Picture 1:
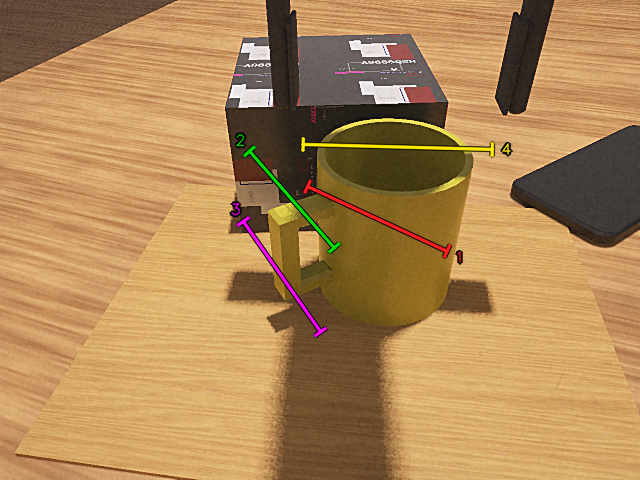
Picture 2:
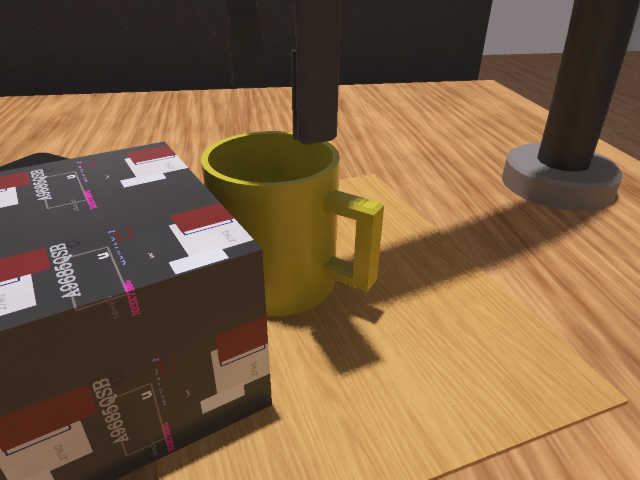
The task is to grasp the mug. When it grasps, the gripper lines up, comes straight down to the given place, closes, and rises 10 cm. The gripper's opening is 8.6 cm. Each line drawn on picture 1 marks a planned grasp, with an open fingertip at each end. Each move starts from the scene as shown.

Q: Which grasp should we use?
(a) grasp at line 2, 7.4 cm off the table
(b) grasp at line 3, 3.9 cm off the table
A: (b)

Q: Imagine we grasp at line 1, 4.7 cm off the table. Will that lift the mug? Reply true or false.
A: true
